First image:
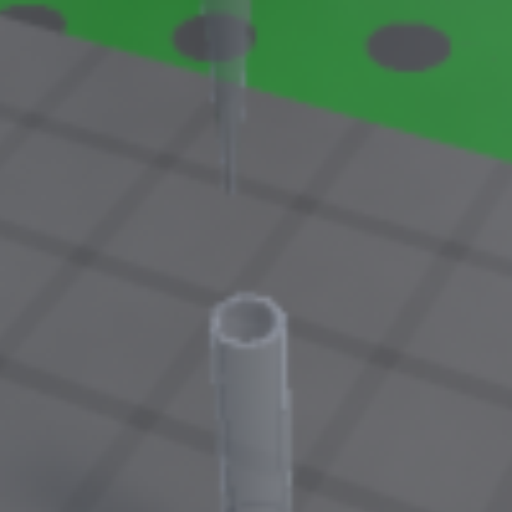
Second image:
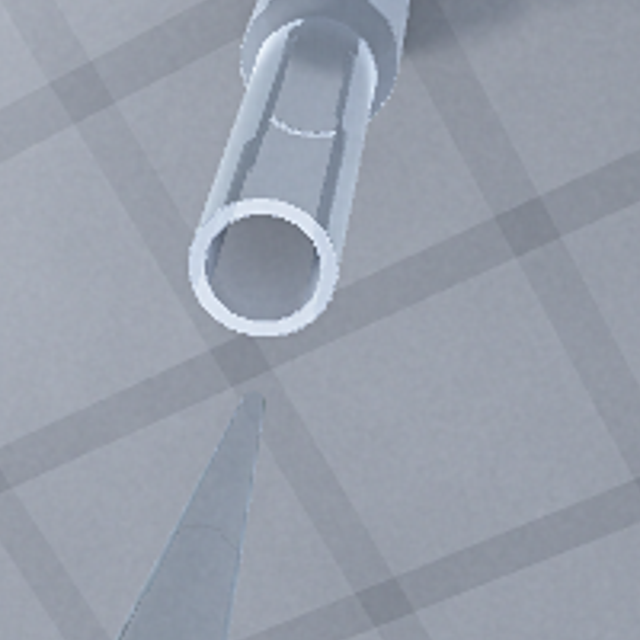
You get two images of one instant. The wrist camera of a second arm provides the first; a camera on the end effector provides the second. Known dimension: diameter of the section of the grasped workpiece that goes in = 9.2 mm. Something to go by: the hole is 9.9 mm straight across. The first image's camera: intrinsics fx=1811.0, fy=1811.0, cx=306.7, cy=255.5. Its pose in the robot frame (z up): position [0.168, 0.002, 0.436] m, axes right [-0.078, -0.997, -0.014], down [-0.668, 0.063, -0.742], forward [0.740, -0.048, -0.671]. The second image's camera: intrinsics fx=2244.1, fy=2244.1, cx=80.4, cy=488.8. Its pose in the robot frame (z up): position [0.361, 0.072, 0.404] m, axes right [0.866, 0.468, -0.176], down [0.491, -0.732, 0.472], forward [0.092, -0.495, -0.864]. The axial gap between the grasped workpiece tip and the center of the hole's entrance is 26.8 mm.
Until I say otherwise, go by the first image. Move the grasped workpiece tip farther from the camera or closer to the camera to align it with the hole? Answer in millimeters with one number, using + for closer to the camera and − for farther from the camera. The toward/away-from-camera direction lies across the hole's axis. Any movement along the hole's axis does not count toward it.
1.5
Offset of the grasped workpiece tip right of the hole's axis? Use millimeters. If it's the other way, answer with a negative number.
-1.7
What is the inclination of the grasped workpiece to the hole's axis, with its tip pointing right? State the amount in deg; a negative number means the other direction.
-1
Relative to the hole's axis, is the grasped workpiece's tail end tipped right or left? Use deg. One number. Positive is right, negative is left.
1
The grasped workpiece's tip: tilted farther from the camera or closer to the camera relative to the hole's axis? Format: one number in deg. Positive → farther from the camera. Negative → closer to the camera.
2
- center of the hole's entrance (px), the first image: [247, 320]
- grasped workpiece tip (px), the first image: [230, 190]
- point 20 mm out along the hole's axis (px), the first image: [243, 229]
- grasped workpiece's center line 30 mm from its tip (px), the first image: [227, 35]
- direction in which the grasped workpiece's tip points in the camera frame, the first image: [-0.01, 0.72, 0.69]
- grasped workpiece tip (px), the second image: [253, 402]
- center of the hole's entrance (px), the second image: [262, 268]
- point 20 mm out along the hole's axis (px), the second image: [235, 369]
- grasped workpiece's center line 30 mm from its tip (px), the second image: [183, 614]
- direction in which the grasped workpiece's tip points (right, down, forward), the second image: [0.21, -0.48, 0.85]
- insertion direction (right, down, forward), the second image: [0.18, -0.47, 0.86]
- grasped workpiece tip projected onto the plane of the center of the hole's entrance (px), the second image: [288, 262]
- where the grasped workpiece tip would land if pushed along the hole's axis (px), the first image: [237, 315]
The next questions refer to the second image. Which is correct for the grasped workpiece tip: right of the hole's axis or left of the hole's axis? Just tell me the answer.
right
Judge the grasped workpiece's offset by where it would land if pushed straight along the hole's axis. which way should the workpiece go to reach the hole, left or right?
left
